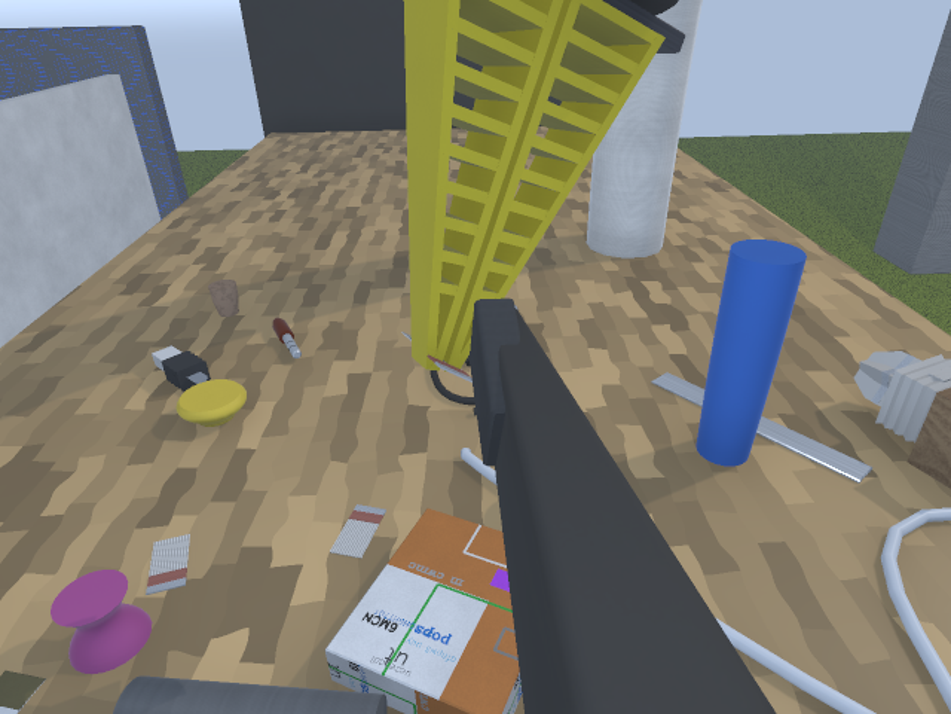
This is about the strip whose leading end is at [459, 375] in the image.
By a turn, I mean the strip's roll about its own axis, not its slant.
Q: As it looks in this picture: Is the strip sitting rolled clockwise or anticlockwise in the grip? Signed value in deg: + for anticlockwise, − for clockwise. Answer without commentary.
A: -15.9

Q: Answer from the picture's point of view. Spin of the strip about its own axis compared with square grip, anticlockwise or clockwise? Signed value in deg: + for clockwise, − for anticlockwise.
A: 15.9
